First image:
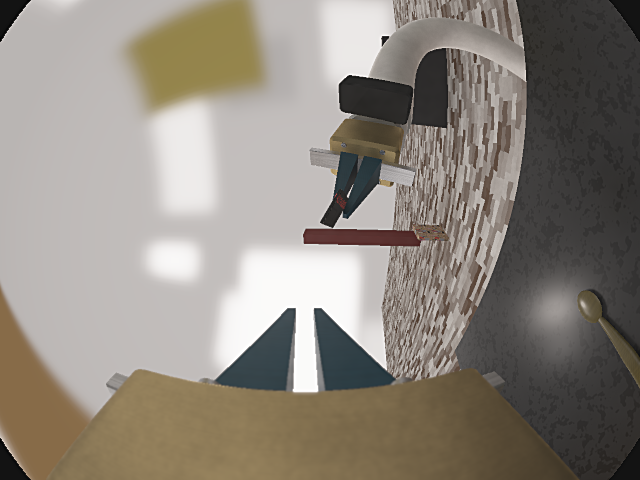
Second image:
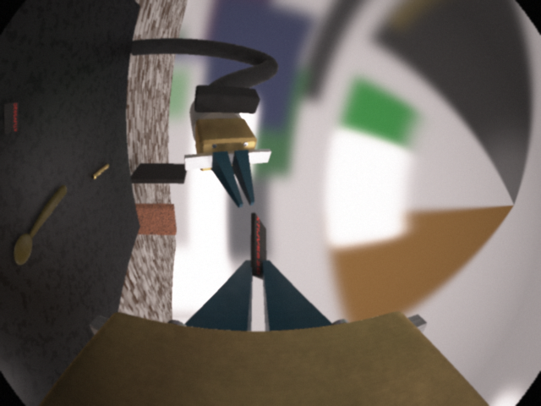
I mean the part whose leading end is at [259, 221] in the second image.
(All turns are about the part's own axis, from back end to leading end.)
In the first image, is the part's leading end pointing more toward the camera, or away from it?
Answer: Toward
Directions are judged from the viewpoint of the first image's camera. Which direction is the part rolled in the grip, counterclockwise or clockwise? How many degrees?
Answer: Clockwise, 16 deg
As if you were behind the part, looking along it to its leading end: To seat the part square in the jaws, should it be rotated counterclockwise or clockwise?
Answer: Clockwise
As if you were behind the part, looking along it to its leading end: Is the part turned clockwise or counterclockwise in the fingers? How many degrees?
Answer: Counterclockwise, 16 deg
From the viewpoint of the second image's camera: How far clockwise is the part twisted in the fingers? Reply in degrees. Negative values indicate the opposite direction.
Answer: -16
